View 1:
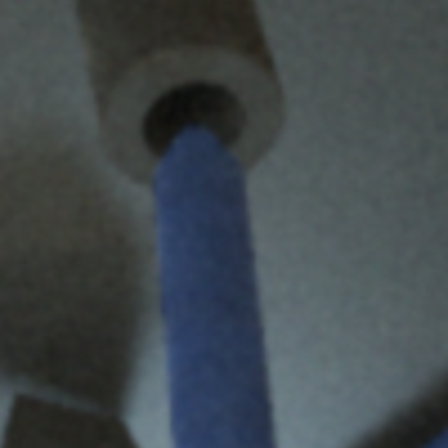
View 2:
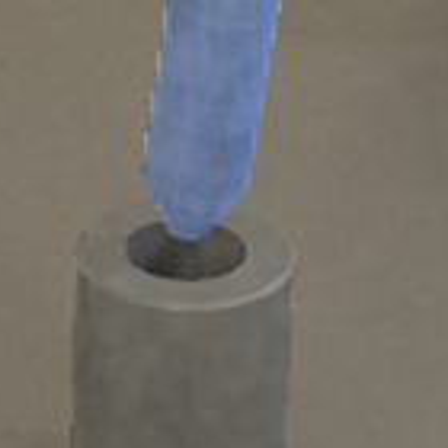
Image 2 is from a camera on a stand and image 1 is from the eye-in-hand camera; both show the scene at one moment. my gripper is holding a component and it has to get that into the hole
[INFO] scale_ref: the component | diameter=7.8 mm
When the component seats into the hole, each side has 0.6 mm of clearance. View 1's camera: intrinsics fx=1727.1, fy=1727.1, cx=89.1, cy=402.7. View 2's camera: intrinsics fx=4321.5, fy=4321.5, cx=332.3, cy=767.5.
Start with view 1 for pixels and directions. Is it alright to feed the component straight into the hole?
No. Swing the component's tail end 6 degrees right and 6 degrees towards the camera, pivoting on its tip. Then push it straight in.
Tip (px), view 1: [194, 139]
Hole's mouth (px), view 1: [193, 124]
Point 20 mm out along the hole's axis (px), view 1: [233, 283]
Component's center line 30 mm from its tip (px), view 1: [222, 427]
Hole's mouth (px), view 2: [185, 249]
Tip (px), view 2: [186, 227]
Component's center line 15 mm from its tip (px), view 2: [215, 51]
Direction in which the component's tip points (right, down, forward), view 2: [-0.16, 0.74, 0.66]
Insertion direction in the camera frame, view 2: [-0.05, 0.81, 0.59]
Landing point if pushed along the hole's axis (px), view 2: [185, 251]
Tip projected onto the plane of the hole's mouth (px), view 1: [191, 125]
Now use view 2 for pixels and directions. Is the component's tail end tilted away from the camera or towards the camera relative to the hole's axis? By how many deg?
Towards, 6 degrees
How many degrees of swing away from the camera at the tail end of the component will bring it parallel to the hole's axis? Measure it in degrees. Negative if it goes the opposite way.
6
